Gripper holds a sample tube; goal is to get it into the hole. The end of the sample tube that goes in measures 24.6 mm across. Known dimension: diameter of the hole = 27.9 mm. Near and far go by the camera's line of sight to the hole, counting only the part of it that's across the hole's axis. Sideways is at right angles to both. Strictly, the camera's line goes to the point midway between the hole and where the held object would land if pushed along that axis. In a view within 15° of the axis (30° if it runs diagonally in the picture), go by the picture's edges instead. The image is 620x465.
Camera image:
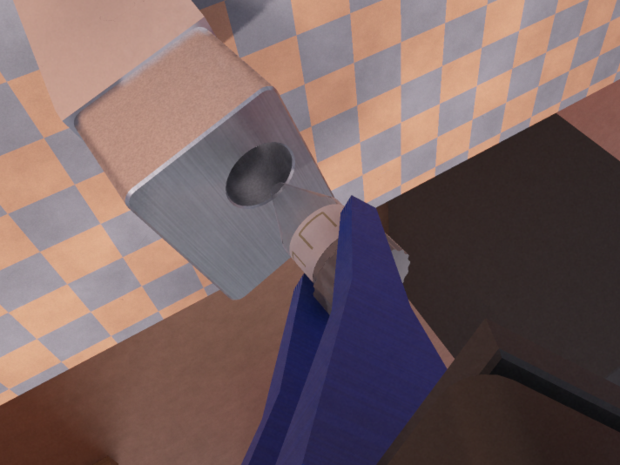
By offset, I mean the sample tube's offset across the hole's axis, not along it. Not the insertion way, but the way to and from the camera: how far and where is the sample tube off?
2 mm too far from the camera
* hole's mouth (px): (261, 176)
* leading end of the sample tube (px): (277, 189)
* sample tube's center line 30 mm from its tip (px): (326, 240)
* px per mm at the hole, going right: 2.7
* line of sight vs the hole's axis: 49°
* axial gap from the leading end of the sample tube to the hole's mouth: 0.8 cm
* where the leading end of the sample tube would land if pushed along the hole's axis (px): (266, 177)
